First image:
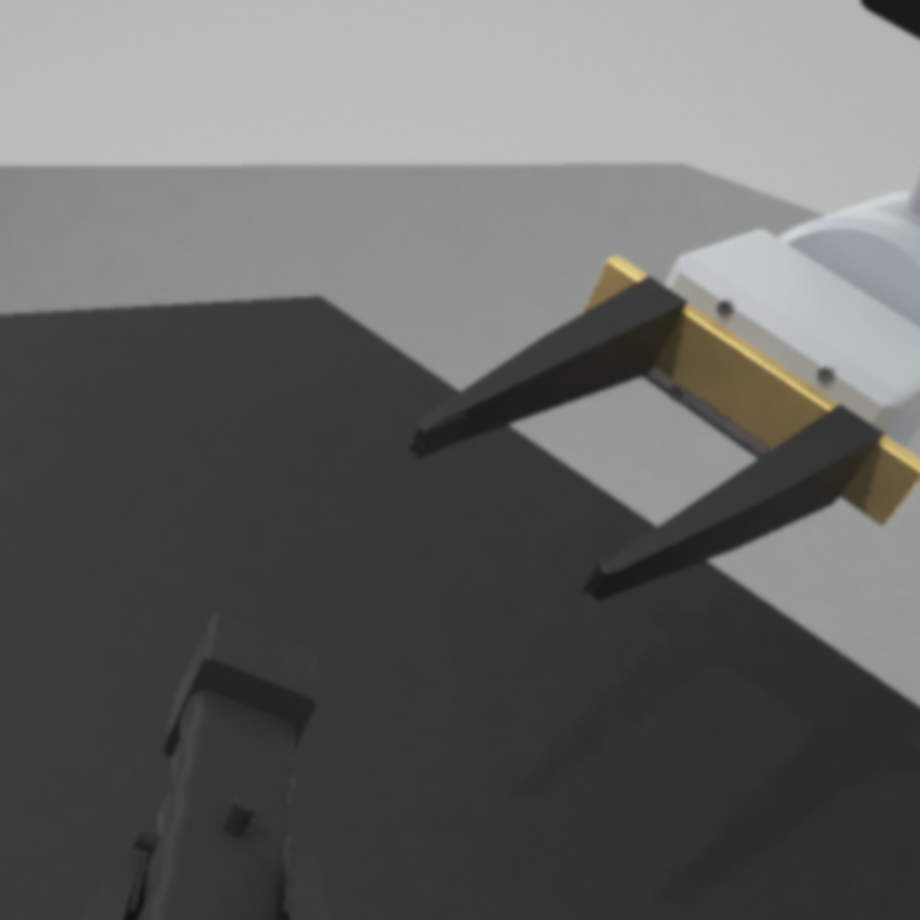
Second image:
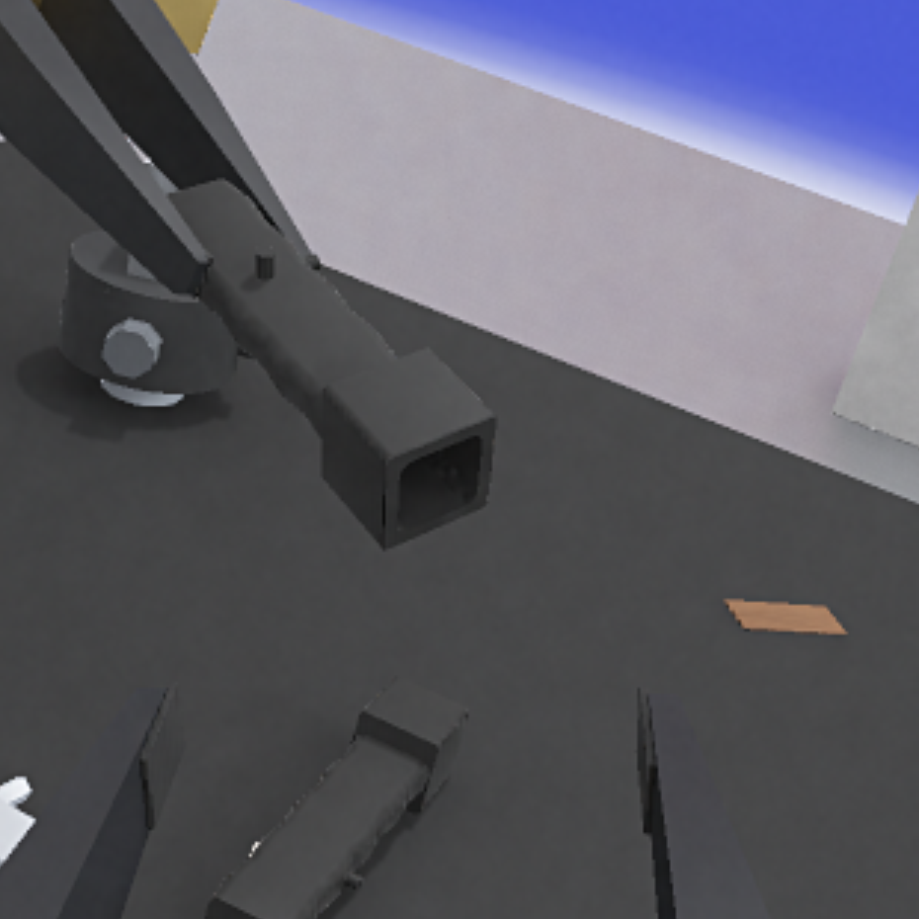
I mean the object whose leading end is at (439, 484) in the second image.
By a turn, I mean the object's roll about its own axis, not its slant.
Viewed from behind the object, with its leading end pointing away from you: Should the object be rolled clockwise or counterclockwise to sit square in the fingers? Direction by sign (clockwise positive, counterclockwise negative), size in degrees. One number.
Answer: -24
